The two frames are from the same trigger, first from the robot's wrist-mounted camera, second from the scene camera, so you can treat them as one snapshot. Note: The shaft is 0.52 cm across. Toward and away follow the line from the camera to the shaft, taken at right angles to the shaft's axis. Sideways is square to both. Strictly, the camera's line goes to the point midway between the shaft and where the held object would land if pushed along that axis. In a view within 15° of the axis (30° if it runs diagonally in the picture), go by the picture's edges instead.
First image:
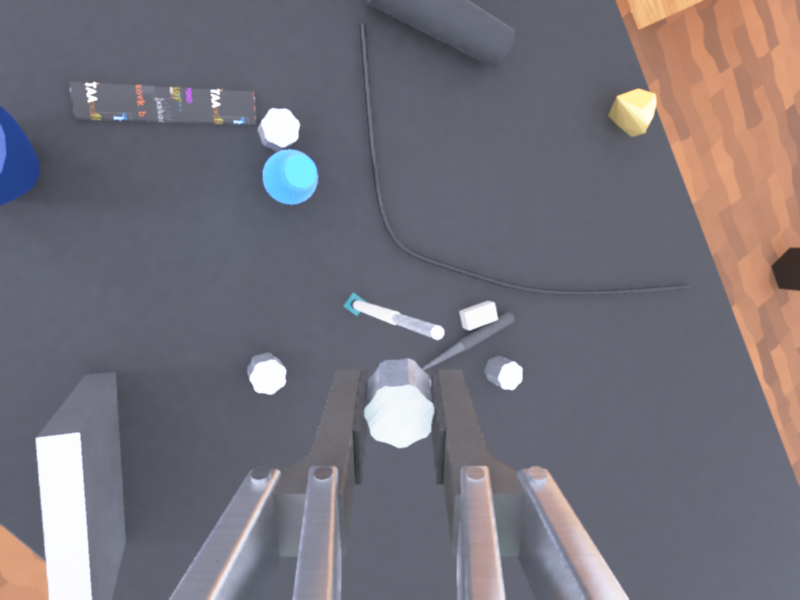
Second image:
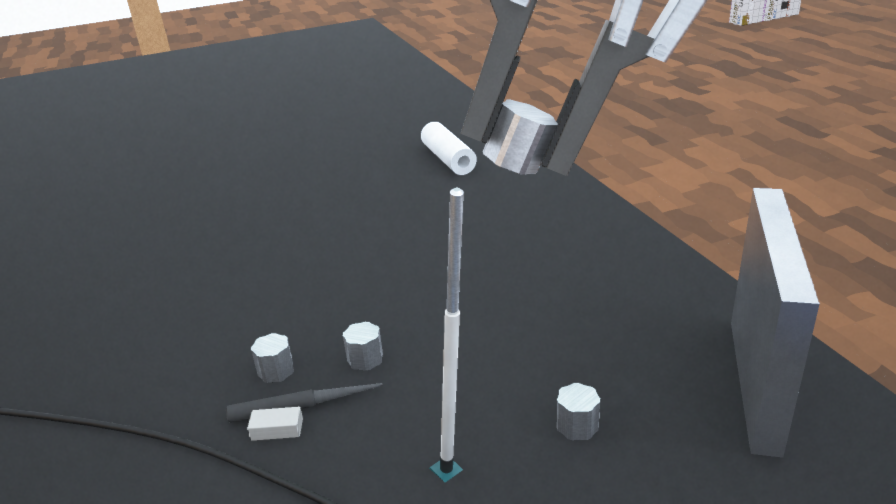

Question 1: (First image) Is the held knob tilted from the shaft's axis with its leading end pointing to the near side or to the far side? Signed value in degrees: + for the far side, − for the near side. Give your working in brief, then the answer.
Leading end at [399, 386]
20 mm back along its center line: [399, 414]
If it were straight, that would be at [416, 400]
The difference has a component of 6.6 px to the near side
At about 2.89 px/mm, that's 6.6 / 2.89 = 2.3 mm
Its back end leans asin(2.3 / 20) = 7° that way, so its leading end points to the far side
Answer: 7
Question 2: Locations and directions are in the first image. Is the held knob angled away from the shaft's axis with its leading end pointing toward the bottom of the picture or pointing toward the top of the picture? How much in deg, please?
19° up
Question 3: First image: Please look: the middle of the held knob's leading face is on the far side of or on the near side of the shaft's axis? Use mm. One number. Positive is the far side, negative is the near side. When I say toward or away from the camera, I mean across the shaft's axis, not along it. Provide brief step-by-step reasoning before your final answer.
The first image: leading end at [399, 386], shaft at [438, 333]
The second image: leading end at [509, 161], shaft at [456, 189]
Let g be the gap along the axis, d the offset away from the first image's camera, and s the offset downward in the first image
s ≈ 24.2 mm
In the first image it looks -7.3 mm out along the axis: 0.37 g + 0.91 d - 0.16 s = -7.3
In the second image it looks 11.7 mm out along the axis: 0.84 g + 0.36 d + 0.4 s = 11.7
Solving: g = 4.9 mm, d = -5.7 mm
Answer: -5.7
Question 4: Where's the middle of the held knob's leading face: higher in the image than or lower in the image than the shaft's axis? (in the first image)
Lower
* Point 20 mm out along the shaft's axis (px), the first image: [459, 340]
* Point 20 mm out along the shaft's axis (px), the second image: [458, 143]
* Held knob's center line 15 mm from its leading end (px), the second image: [524, 126]
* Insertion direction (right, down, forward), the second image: [-0.02, 0.79, 0.61]
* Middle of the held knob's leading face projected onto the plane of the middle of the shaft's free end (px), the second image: [508, 171]
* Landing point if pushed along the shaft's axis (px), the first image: [396, 383]
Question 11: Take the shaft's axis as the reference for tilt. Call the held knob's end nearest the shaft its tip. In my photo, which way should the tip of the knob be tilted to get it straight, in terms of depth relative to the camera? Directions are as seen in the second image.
Away from the camera
